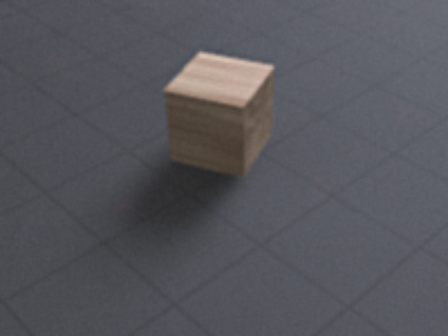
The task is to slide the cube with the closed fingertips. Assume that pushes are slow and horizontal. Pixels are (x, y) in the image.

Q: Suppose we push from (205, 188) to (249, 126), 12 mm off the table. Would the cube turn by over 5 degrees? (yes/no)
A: yes
